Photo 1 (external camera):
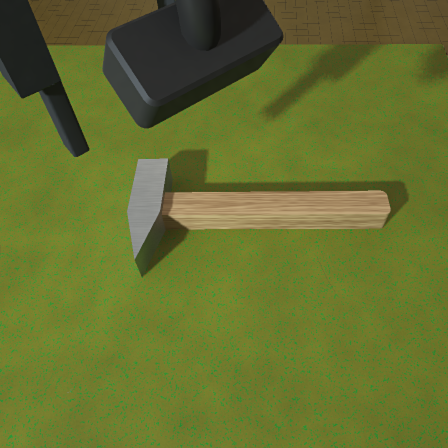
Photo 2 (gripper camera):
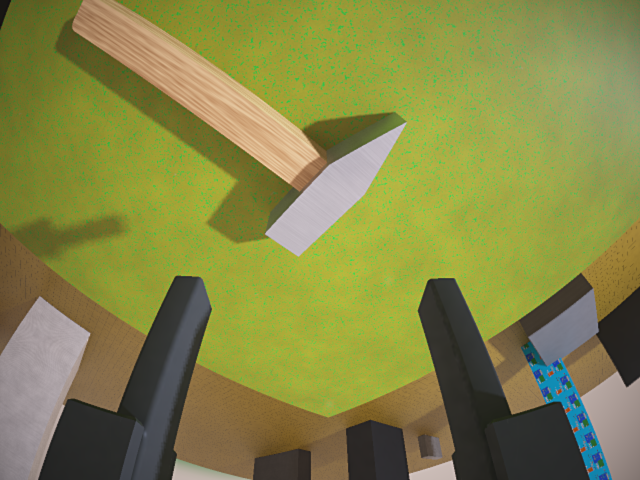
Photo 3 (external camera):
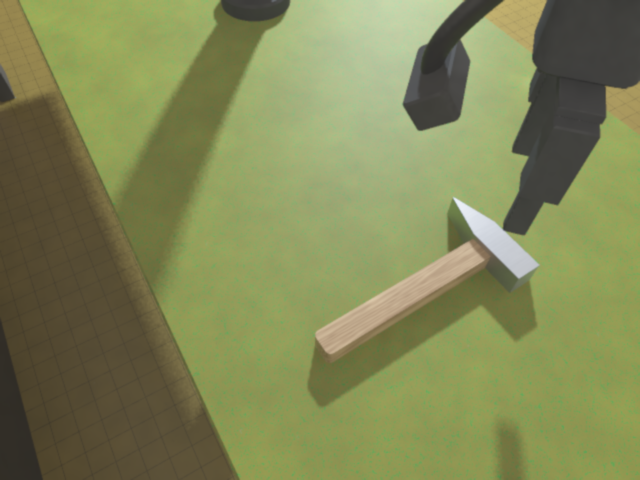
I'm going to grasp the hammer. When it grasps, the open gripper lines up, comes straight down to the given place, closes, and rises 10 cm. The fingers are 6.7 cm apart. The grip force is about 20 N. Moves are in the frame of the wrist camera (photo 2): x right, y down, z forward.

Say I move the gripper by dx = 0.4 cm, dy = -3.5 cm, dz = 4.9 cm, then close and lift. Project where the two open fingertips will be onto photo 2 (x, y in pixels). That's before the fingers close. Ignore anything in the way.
(253, 199) and (394, 201)

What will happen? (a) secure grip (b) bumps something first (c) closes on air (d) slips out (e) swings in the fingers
c
